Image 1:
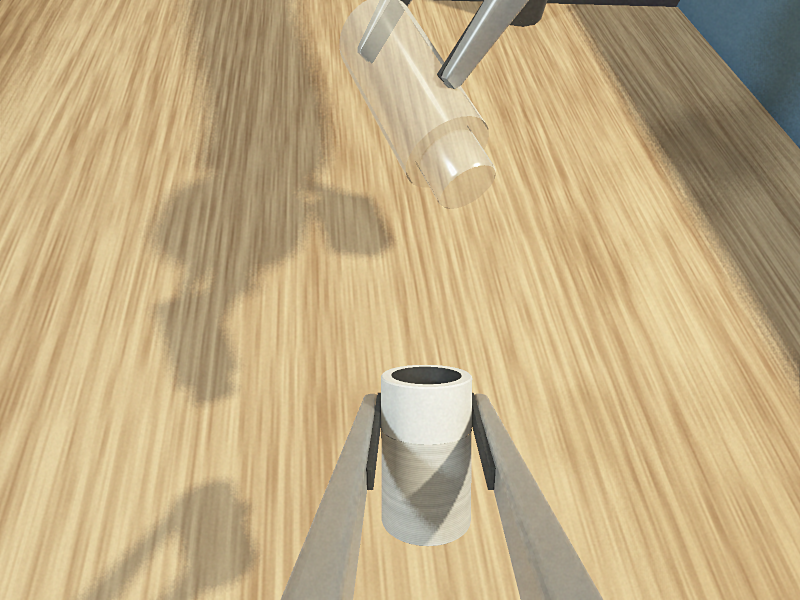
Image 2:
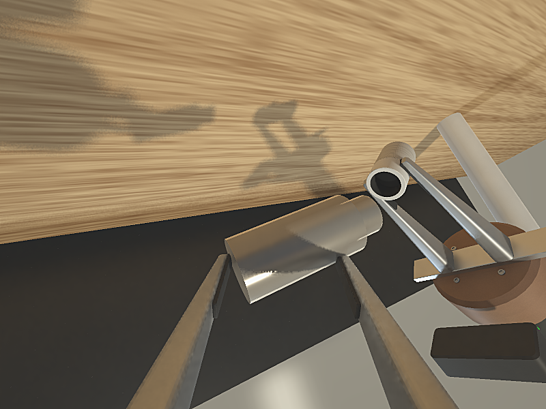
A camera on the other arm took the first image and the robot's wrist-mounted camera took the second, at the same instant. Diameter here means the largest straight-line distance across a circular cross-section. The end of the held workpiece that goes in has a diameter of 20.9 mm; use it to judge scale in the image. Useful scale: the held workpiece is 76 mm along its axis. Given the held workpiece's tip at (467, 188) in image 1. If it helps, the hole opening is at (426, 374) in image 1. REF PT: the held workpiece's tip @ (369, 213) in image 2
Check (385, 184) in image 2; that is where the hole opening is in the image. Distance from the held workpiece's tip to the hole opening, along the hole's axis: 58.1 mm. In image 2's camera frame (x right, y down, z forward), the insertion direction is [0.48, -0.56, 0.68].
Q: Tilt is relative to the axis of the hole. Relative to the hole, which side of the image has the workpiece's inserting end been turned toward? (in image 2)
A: Right
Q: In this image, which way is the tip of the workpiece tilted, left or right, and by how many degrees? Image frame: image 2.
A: Right, 34 degrees
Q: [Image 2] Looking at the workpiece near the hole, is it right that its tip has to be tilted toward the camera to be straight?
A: No
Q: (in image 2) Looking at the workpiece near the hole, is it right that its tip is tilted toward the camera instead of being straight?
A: Yes
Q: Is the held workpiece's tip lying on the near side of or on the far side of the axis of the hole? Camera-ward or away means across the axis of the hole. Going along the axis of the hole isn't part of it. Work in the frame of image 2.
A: Near side
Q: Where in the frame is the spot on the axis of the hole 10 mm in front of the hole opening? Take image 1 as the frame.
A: (426, 342)
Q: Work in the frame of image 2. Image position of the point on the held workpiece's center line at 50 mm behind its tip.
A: (286, 249)
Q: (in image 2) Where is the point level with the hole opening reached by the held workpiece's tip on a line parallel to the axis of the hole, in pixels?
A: (391, 163)
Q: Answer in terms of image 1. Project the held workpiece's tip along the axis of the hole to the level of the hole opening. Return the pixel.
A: (466, 366)
